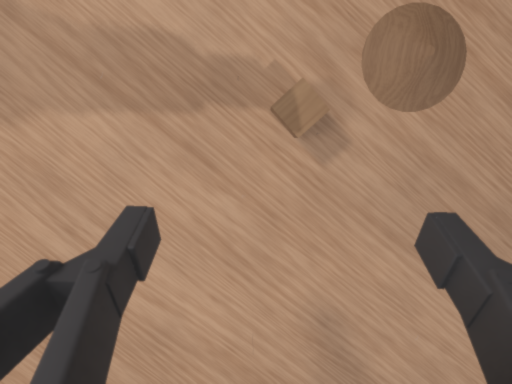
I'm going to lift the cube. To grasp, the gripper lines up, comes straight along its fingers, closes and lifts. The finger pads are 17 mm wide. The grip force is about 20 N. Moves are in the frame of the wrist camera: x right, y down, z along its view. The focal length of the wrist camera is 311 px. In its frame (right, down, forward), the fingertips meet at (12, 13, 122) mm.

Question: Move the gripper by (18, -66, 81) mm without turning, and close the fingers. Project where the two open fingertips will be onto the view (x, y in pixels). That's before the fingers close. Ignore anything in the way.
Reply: (224, 110) and (381, 112)

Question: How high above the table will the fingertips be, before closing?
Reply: 13 mm

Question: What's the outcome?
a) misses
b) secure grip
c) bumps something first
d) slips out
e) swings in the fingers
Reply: b
